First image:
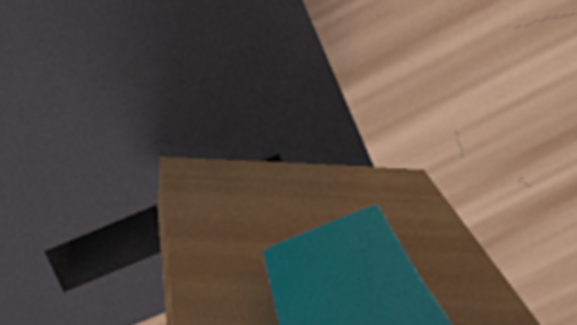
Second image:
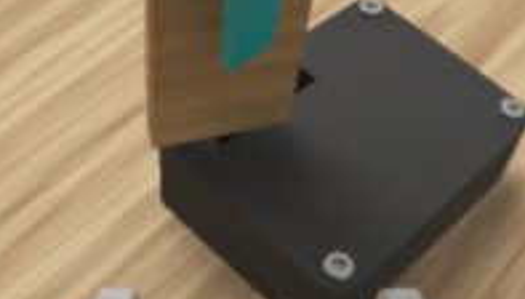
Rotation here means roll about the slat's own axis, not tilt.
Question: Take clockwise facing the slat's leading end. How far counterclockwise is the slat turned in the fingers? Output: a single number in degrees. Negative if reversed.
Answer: 26.5
